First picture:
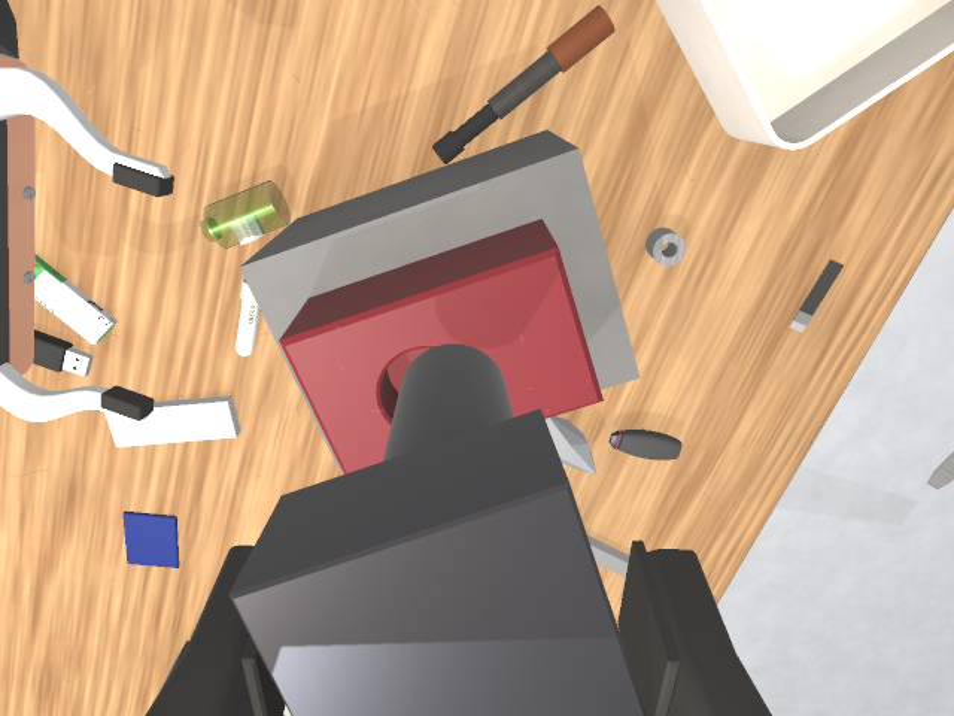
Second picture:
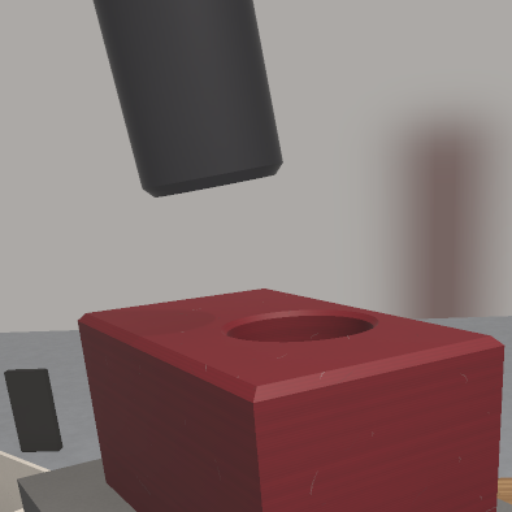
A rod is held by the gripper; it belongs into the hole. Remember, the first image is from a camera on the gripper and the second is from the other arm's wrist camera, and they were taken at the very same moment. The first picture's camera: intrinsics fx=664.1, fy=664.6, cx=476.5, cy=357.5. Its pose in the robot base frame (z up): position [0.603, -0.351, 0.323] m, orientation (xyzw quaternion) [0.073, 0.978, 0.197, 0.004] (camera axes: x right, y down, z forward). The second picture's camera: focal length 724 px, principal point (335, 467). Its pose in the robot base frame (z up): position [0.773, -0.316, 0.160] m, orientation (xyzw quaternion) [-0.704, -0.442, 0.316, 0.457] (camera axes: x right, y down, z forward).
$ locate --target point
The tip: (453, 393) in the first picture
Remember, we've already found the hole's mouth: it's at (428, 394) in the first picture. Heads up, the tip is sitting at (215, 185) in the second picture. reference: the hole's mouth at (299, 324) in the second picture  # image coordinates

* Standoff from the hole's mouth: 2.82 cm

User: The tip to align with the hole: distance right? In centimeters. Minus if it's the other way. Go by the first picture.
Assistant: -0.73

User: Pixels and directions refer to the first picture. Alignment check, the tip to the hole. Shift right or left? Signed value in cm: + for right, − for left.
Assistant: -0.73
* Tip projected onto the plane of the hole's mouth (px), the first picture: (454, 354)
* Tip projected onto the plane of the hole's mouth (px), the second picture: (228, 323)
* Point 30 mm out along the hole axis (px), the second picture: (290, 173)

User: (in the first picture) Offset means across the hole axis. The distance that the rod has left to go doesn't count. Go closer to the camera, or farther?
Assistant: Farther.

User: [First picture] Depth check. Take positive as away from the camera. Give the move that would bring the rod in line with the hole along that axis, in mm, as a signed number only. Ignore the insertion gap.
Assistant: +14.8
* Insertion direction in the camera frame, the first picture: [-0.02, -0.39, 0.92]
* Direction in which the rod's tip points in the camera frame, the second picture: [0.17, 0.90, 0.39]

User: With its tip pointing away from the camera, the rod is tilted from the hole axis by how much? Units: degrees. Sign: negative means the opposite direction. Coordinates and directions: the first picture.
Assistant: 8
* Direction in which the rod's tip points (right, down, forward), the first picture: [-0.04, -0.26, 0.96]
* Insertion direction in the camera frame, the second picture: [0.04, 0.92, 0.38]
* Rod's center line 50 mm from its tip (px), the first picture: (454, 470)
